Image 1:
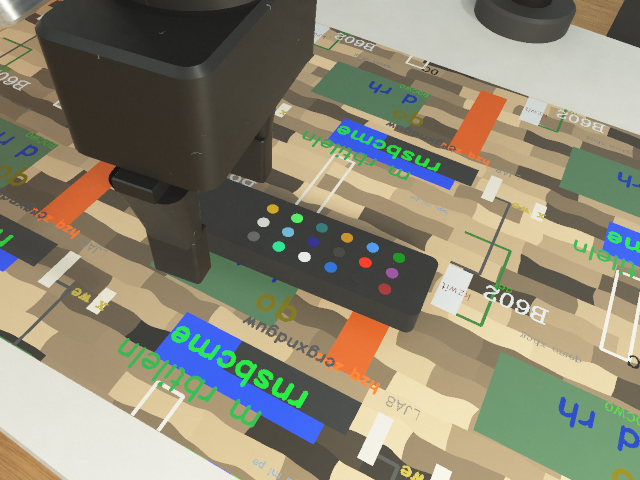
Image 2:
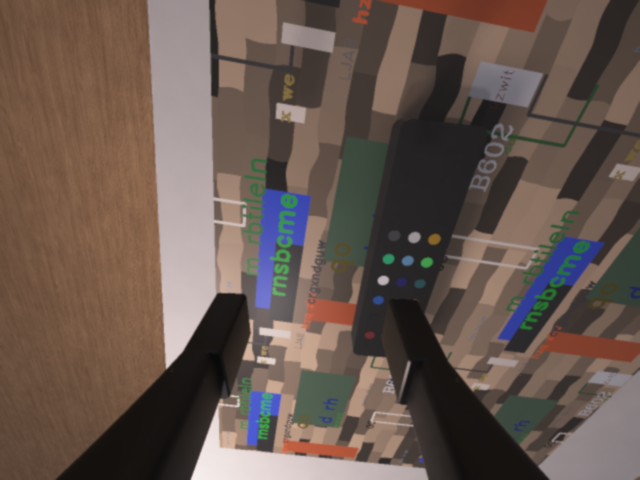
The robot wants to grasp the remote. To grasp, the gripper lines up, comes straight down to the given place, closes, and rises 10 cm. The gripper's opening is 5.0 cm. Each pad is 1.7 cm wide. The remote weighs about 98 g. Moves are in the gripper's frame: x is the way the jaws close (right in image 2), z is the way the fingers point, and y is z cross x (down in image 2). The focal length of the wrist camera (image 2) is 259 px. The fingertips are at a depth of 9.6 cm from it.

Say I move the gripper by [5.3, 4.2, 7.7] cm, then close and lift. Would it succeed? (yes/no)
yes

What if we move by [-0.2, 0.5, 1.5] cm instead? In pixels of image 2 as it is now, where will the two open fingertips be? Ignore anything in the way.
[255, 299] and [371, 303]

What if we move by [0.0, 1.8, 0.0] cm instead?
[253, 349] and [378, 353]
